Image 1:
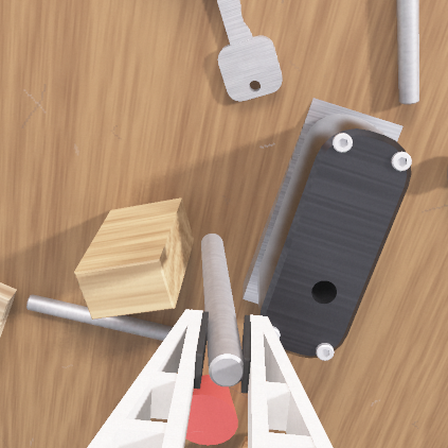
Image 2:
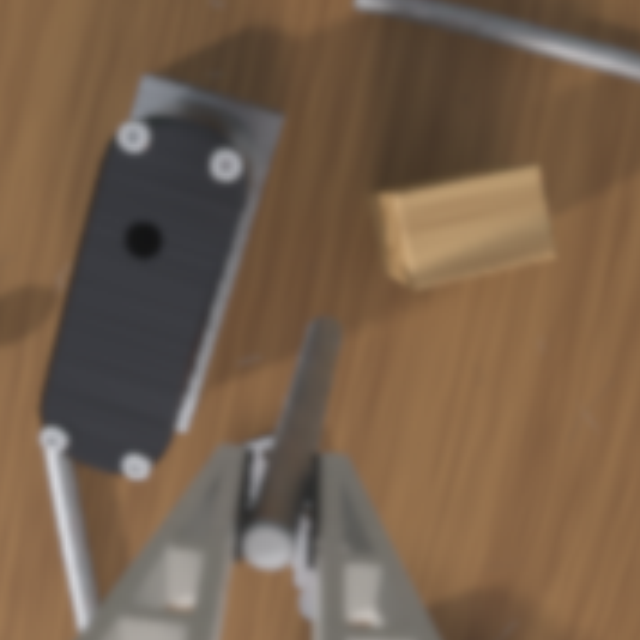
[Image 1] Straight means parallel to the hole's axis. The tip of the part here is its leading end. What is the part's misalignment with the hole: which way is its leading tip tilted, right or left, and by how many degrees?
Left, 6 degrees
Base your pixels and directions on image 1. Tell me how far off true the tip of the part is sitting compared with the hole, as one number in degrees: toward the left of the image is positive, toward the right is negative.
6°
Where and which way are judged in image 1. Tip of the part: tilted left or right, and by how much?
Left by 6°
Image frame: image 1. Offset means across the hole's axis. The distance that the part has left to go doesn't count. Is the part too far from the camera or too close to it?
Too close to the camera, by 20 mm.
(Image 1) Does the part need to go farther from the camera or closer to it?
Farther from the camera, by 20 mm.
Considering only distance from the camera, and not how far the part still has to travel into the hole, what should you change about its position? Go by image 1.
Move it farther from the camera
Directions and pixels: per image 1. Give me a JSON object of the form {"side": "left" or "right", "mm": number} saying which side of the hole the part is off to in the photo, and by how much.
{"side": "left", "mm": 33}
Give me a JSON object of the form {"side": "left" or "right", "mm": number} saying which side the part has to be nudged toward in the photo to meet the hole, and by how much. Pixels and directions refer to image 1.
{"side": "right", "mm": 33}
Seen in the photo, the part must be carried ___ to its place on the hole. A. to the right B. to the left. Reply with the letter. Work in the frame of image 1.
A
